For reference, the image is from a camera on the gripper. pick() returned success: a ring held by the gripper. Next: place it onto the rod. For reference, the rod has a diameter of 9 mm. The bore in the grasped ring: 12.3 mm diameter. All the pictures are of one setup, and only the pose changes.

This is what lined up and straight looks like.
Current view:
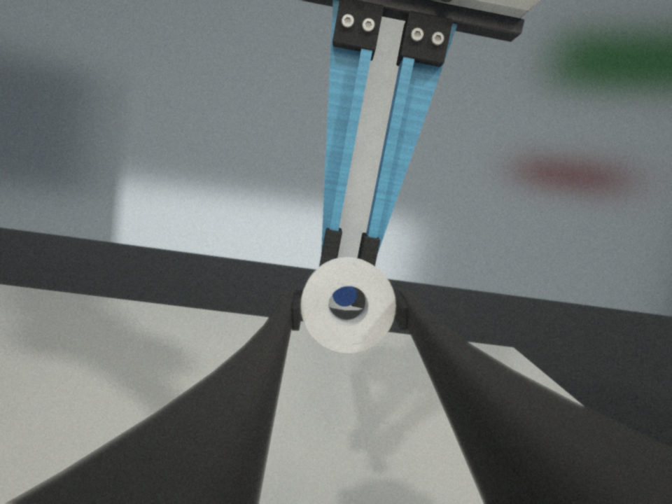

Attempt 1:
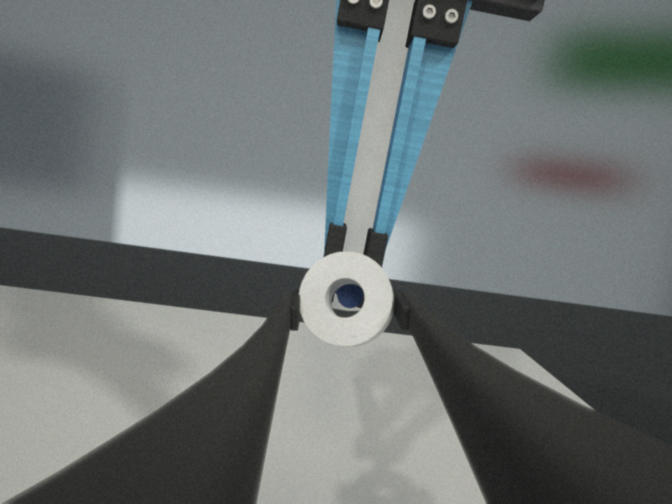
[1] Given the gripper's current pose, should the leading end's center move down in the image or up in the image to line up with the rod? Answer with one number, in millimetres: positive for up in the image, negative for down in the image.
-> 1.9
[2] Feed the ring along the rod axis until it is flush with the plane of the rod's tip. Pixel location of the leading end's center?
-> (349, 300)

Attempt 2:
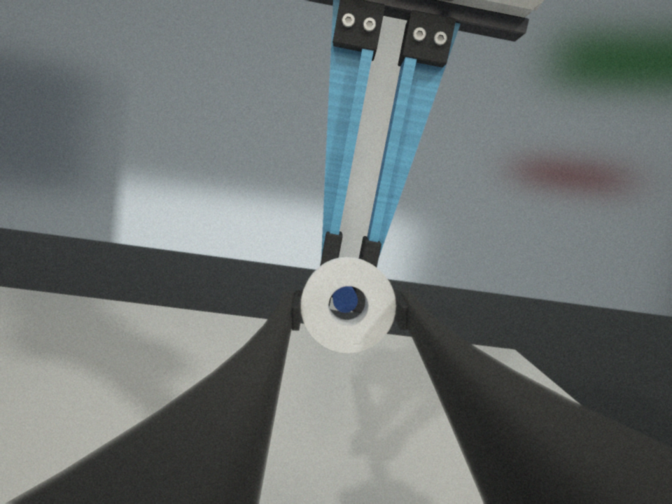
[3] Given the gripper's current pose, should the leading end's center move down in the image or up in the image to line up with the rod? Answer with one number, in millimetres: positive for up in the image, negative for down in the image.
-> -1.6
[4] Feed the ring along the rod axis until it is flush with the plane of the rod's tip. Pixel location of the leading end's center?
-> (345, 295)

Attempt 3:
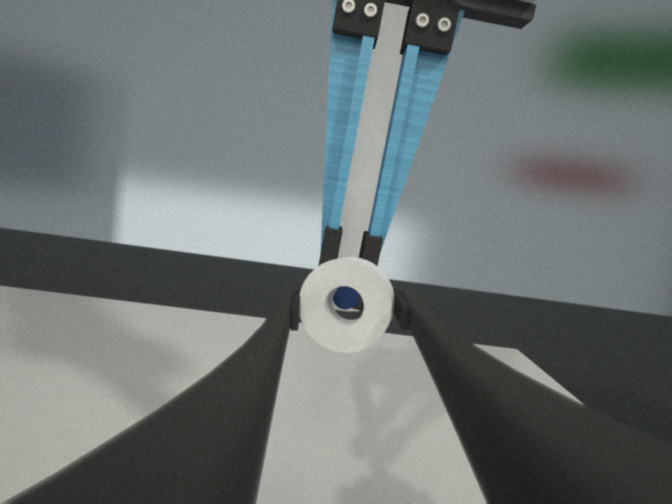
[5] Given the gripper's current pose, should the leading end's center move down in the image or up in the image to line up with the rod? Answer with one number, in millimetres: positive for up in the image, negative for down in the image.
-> 0.5
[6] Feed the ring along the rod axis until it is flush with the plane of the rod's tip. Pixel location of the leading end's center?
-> (349, 298)

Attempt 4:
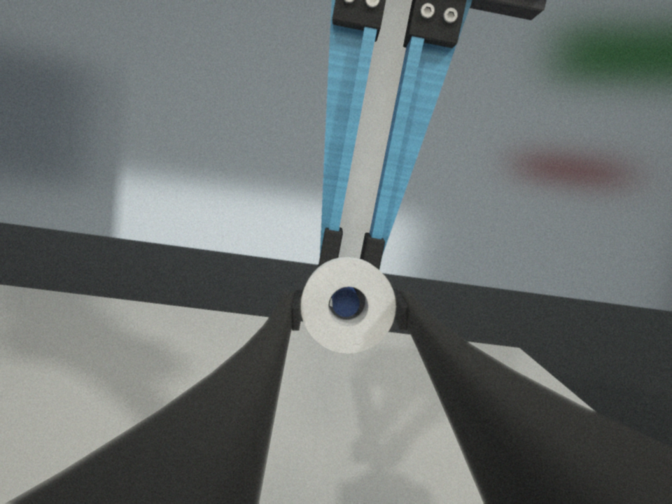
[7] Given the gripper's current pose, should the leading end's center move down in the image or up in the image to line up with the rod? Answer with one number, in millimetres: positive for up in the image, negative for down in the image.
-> -0.7
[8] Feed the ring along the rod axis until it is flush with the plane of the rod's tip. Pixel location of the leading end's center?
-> (346, 301)
